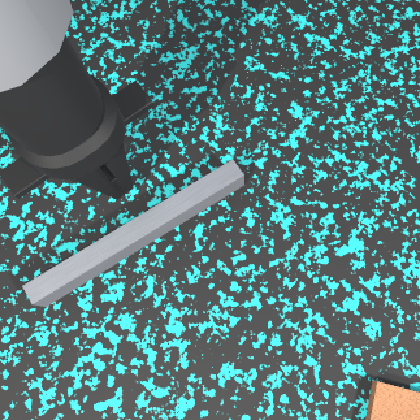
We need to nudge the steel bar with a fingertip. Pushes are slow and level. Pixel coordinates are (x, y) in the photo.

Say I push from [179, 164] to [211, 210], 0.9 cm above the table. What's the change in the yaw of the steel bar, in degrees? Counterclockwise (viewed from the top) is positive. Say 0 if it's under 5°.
-18
